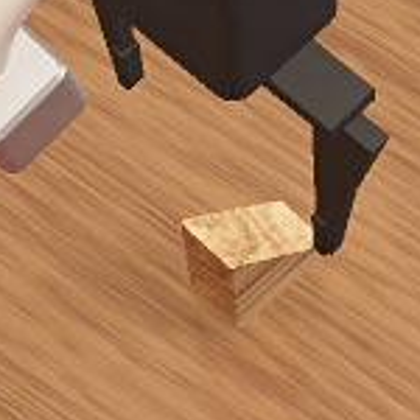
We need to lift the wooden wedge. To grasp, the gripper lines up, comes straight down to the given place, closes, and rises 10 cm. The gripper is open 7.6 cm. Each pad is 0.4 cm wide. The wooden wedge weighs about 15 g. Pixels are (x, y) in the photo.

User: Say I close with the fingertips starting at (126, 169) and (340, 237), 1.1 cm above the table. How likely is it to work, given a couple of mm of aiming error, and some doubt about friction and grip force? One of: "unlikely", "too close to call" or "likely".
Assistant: too close to call
